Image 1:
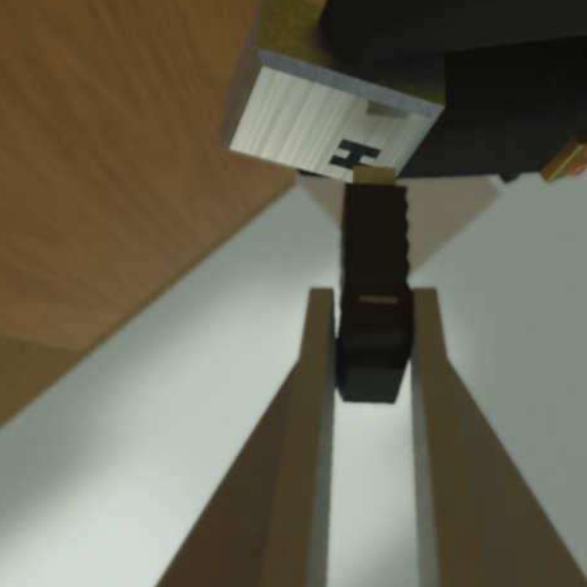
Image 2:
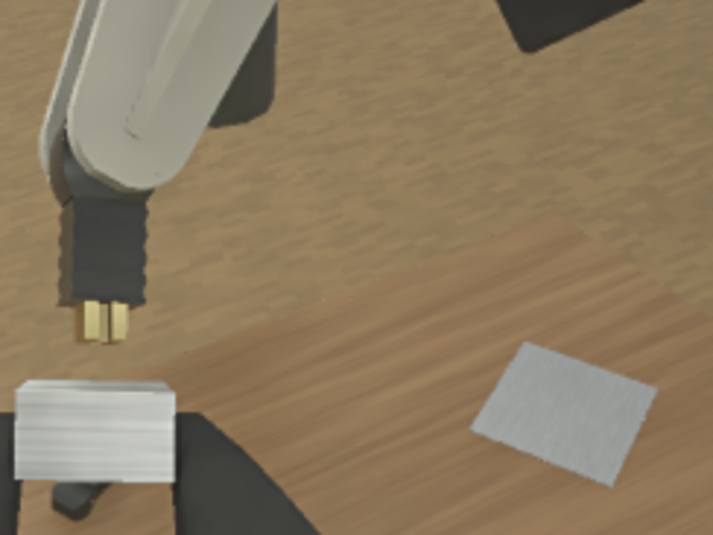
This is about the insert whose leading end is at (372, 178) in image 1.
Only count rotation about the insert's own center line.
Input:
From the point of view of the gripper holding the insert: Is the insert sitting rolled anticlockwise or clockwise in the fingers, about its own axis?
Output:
Clockwise
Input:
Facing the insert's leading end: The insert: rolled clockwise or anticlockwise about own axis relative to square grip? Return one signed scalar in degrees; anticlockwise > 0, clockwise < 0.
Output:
5
